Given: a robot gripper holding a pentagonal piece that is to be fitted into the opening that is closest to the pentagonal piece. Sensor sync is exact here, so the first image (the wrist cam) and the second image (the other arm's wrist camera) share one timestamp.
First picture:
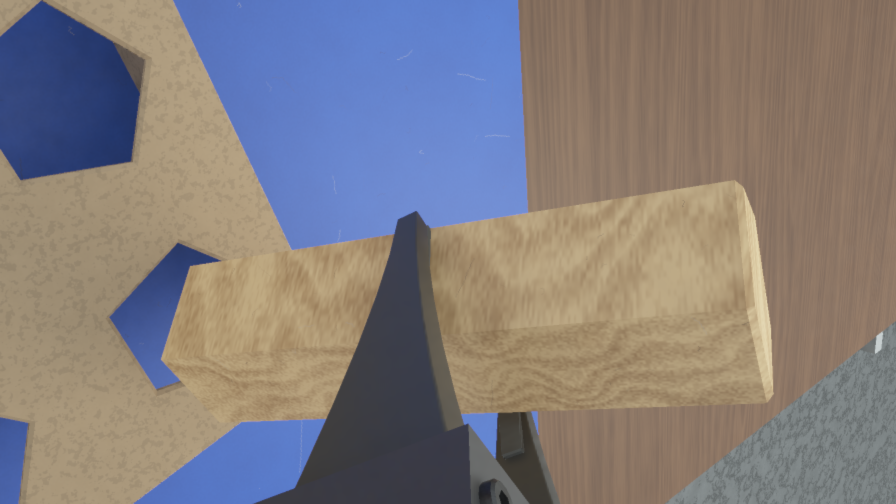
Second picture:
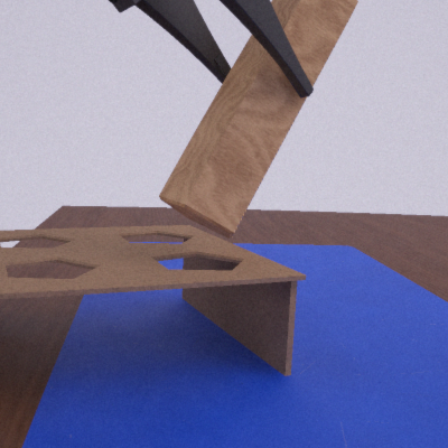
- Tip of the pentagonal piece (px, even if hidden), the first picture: (219, 339)
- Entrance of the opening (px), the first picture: (192, 318)
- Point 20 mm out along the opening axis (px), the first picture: (223, 339)
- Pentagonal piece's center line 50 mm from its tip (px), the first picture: (388, 322)
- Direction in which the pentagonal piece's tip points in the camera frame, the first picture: [-0.89, 0.12, 0.43]
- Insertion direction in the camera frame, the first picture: [-0.64, -0.19, 0.74]
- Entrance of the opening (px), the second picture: (198, 260)
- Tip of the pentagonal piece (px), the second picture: (198, 219)
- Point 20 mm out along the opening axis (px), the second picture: (199, 216)
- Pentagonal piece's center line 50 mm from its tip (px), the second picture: (250, 124)
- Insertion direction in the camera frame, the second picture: [-0.04, 0.98, 0.18]
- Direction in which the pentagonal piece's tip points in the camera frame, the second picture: [-0.47, 0.88, -0.10]
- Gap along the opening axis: 18.7 mm
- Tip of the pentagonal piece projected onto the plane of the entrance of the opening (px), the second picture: (196, 261)
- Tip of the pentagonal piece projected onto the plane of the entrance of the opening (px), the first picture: (190, 320)
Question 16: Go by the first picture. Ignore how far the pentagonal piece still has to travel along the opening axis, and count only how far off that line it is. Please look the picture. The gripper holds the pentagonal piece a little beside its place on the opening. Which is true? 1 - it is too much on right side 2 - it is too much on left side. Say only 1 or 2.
2
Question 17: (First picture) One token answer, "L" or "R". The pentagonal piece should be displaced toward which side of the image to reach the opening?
R
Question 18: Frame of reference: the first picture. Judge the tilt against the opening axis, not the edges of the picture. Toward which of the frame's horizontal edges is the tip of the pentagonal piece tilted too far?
Toward the bottom edge
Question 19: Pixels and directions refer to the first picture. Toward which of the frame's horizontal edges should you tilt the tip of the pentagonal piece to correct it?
Toward the top edge
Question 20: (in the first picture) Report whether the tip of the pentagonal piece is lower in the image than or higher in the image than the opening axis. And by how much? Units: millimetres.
Lower, 0.3 mm
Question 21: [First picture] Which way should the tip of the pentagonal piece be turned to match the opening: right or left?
Right
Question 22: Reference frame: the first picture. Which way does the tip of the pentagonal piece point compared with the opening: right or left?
Left
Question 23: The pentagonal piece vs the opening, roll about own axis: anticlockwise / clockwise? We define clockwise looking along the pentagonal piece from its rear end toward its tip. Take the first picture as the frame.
Anticlockwise
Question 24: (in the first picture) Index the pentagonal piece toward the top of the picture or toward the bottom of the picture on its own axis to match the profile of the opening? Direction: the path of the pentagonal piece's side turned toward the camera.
Up
